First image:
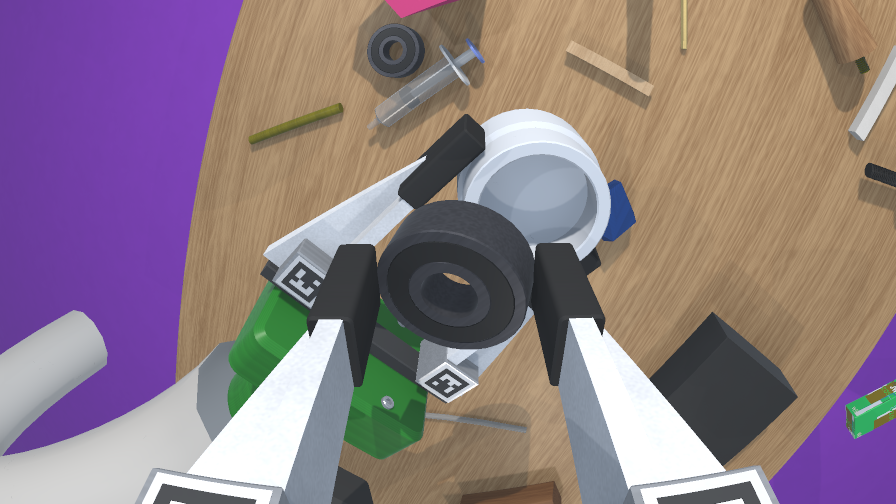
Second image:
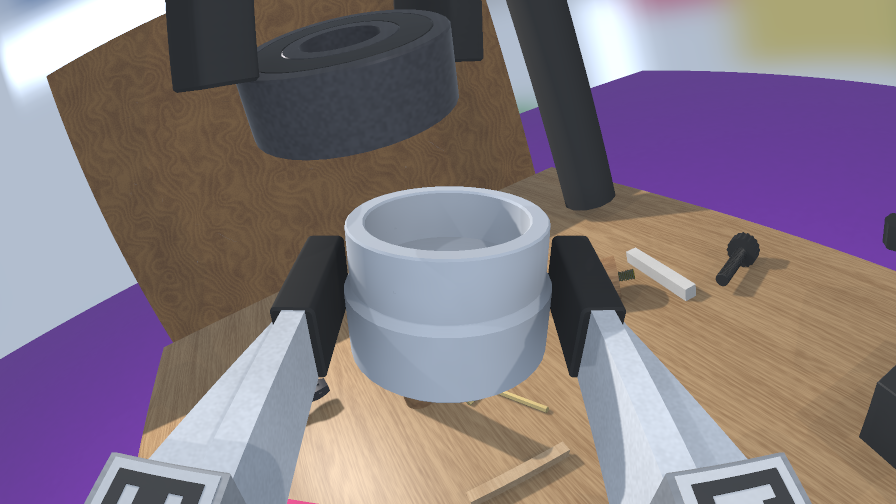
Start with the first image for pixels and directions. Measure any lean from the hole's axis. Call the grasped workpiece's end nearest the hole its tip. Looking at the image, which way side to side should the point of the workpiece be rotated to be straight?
Left

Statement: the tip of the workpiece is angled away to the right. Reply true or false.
true

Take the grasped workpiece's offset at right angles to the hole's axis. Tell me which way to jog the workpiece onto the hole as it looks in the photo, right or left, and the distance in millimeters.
Right, 21.2 millimeters

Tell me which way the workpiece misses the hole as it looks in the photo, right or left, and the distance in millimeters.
Left, 21.2 millimeters

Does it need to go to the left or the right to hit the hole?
right

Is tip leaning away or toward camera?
toward

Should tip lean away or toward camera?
away
